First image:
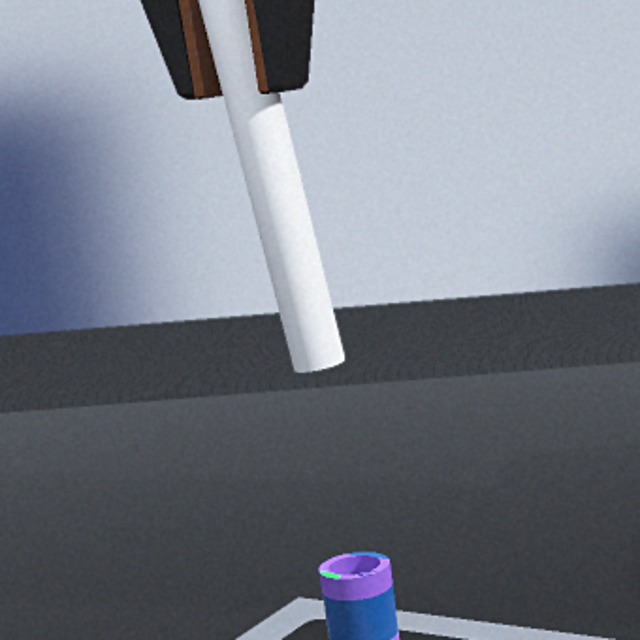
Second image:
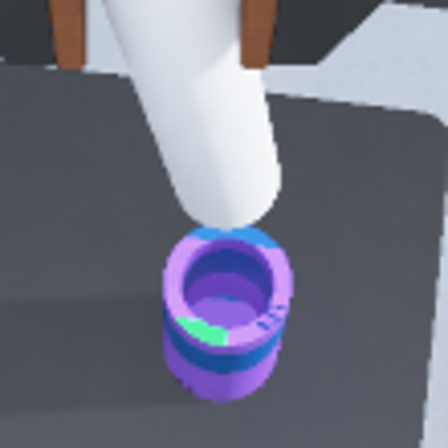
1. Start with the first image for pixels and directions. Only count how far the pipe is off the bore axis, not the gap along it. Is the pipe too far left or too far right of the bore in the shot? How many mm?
Left, 1 mm
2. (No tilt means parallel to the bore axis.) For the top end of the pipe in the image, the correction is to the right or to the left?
right
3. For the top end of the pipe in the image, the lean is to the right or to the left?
left
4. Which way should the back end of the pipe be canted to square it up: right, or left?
It should be canted right.
